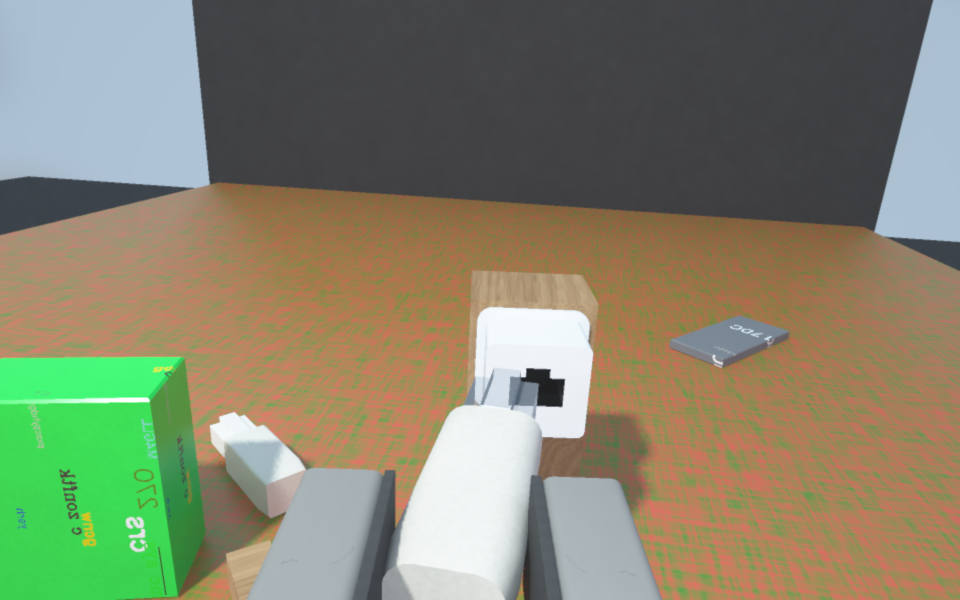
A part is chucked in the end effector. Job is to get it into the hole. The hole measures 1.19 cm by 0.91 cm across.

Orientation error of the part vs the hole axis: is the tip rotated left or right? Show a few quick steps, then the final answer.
Tip at (506, 395)
30 mm back along its center line: (476, 493)
If it were straight, that would be at (514, 496)
The difference has a component of 37.9 px left
At about 7.17 px/mm, that's 37.9 / 7.17 = 5.3 mm
Its rear end leans asin(5.3 / 30) = 10° that way, so its tip points right
Answer: right

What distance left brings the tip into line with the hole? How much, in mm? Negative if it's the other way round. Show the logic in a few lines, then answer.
Tip at (506, 395), hole at (536, 392)
Gap along the axis ≈ 18.2 mm
Pushed straight in, it lands at (502, 355)
Its miss has a component of 28.6 px left
Scale that way ≈ 4.65 px/mm
Offset = 28.6 / 4.65 = 6.2 mm
Answer: -6.2

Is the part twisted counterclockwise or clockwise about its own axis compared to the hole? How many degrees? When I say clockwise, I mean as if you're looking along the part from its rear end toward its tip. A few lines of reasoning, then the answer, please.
Across its tip, its midline runs from (475, 391) to (537, 399)
Matched to the hole, that would run from (475, 391) to (537, 399)
So it's rolled about 0°
Answer: 0°

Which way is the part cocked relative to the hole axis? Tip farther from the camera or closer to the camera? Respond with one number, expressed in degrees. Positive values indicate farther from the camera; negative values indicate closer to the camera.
2

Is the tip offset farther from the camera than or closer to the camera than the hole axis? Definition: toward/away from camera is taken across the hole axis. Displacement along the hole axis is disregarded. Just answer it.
closer

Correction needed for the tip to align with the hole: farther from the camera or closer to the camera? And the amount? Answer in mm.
farther, 9.8 mm
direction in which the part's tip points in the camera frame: [0.18, -0.31, 0.93]
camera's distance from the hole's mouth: 13.6 cm
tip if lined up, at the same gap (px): (545, 436)
